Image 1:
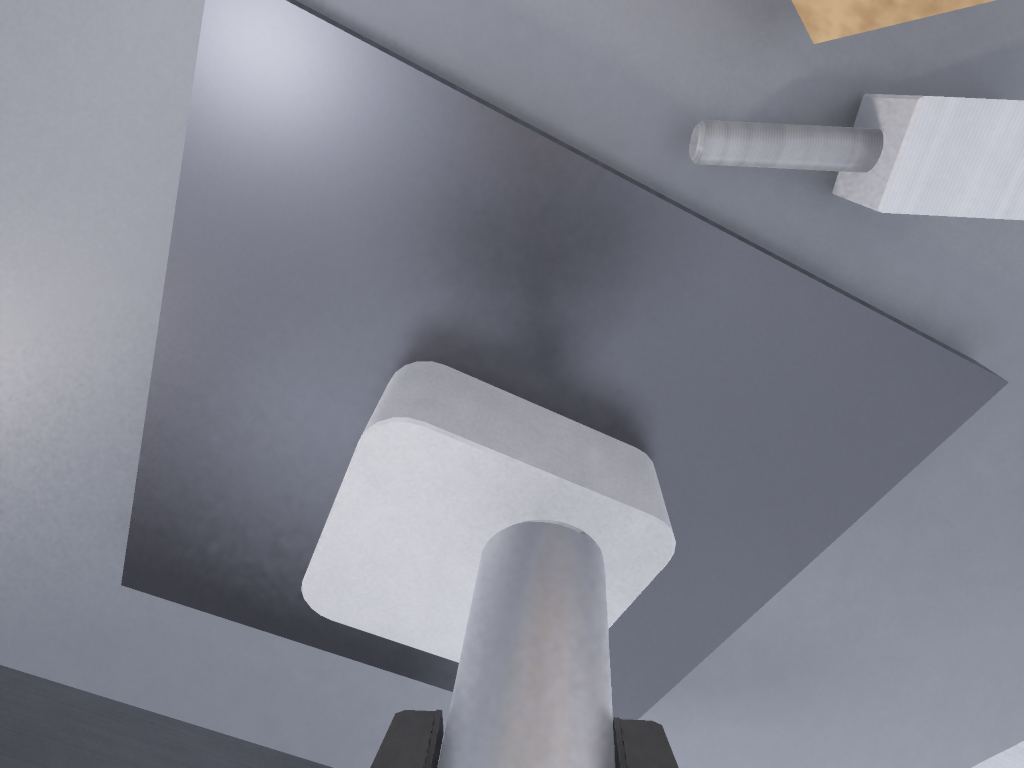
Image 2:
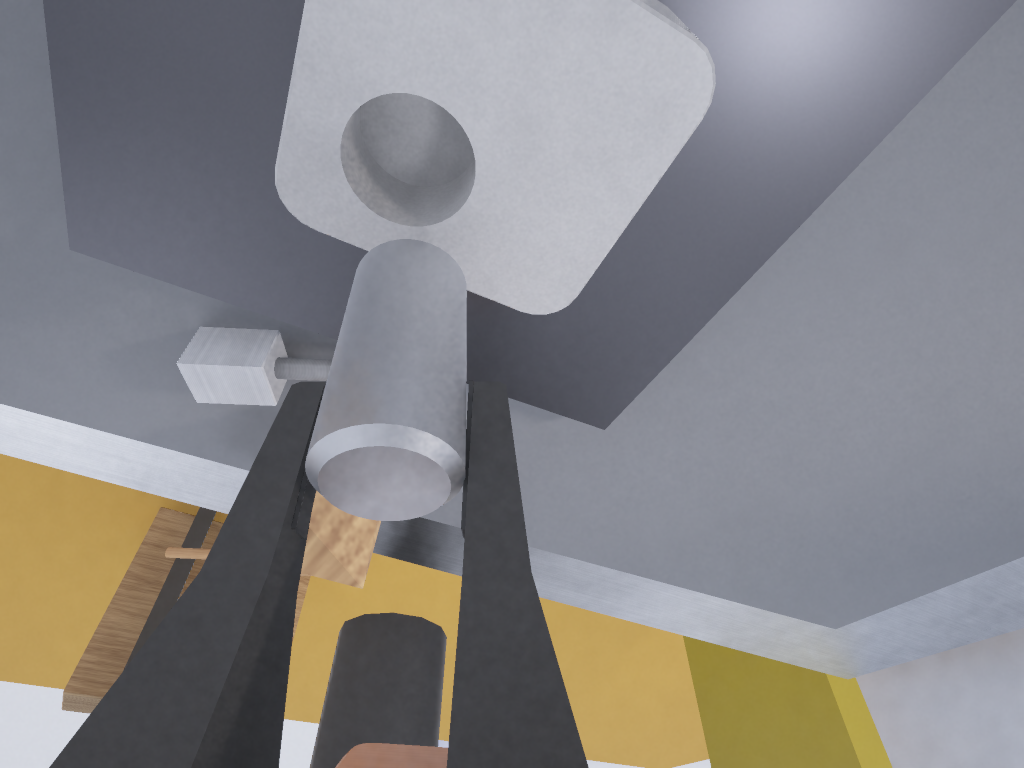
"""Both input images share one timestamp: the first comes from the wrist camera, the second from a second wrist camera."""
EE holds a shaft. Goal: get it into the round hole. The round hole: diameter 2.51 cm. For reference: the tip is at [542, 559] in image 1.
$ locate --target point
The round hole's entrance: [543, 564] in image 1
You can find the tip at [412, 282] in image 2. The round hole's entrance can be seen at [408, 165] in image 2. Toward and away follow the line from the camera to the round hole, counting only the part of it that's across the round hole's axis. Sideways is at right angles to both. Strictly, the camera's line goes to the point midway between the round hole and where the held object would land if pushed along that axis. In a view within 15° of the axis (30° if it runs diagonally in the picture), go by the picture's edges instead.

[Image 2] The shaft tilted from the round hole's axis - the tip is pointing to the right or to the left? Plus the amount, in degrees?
2.9° left
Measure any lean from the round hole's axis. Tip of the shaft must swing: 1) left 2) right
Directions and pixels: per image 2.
2
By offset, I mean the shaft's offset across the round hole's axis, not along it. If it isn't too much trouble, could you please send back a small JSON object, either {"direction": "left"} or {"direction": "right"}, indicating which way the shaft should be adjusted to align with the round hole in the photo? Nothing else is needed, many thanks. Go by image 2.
{"direction": "left"}
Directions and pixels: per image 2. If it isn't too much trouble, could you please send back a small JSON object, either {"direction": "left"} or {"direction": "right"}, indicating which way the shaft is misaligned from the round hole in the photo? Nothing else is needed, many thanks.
{"direction": "right"}
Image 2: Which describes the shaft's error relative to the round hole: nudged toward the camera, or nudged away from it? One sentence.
It's nudged away from the camera.
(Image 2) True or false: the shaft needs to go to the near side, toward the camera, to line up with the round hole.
True
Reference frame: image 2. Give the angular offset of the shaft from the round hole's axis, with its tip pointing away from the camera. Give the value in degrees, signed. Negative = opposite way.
+1.4
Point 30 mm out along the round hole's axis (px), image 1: [542, 712]
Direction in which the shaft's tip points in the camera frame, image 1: [0.11, -0.49, 0.86]
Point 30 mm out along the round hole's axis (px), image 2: [381, 251]
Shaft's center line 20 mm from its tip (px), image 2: [403, 352]
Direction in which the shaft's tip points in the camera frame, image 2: [-0.06, -0.71, 0.71]
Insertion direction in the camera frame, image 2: [0.00, -0.71, 0.70]
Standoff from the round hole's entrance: 13.8 mm
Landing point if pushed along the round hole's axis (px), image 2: [420, 244]
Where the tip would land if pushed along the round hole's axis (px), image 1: [542, 503]
